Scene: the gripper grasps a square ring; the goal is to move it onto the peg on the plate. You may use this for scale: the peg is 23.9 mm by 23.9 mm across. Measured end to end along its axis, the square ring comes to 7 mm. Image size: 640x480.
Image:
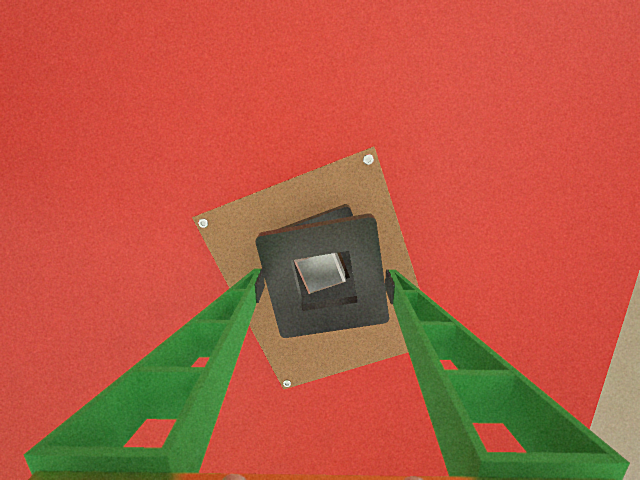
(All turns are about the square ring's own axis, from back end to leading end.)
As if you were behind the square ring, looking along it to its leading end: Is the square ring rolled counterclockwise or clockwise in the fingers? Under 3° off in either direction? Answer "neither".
Counterclockwise
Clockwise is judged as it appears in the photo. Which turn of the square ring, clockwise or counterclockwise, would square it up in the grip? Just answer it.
Clockwise
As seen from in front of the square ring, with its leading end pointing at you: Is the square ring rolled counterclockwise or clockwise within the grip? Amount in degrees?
Clockwise, 11°
